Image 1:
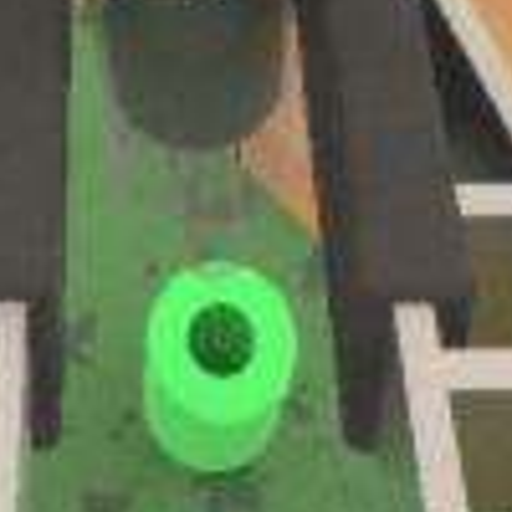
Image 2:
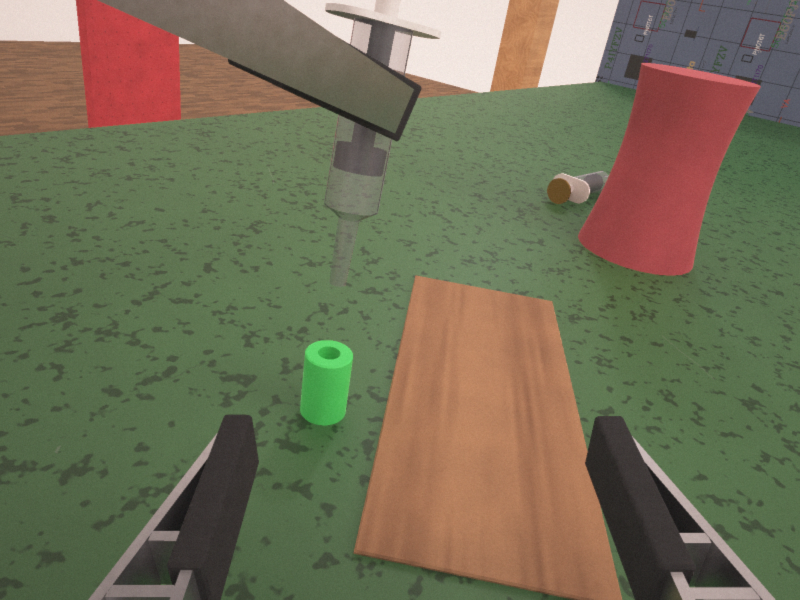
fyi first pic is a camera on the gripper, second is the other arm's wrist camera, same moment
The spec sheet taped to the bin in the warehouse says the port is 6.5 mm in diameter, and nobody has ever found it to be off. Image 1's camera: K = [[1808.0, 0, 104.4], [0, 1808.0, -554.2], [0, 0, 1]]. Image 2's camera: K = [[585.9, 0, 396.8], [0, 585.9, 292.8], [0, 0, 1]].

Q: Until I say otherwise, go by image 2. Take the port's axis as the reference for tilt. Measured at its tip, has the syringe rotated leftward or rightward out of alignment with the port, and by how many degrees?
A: Leftward, 4°

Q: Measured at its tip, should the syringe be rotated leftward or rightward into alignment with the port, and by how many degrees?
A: Rightward, 4°

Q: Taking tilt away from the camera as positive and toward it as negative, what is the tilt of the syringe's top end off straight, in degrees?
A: +9°

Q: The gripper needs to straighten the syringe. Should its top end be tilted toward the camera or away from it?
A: toward

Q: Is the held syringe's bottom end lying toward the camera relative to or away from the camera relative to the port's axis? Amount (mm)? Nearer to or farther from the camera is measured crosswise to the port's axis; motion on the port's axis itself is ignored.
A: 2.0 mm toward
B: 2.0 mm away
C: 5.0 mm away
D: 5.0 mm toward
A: B

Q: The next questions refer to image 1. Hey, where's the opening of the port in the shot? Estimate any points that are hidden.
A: (221, 339)

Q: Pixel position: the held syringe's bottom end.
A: (214, 256)

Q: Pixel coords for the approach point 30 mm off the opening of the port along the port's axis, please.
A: (240, 241)

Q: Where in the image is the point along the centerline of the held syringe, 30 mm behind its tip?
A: (198, 75)

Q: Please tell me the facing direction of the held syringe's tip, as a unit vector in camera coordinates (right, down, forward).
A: [0.08, 0.74, 0.67]

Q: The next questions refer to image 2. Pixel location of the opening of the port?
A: (329, 352)

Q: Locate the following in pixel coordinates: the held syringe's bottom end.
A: (337, 283)

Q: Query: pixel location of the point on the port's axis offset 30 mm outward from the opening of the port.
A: (339, 259)

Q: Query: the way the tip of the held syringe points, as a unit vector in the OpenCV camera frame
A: [-0.20, 0.92, 0.33]

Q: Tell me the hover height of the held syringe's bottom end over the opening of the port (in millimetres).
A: 21.6 mm

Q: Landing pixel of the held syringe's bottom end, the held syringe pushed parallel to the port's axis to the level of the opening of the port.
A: (330, 348)

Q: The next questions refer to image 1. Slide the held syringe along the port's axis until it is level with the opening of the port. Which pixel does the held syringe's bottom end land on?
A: (203, 325)

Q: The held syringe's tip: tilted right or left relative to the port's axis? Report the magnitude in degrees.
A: right, 5 degrees

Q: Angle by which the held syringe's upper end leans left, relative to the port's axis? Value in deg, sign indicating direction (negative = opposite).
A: 5

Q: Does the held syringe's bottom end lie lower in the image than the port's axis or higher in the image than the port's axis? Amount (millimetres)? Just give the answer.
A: higher, 1.3 mm
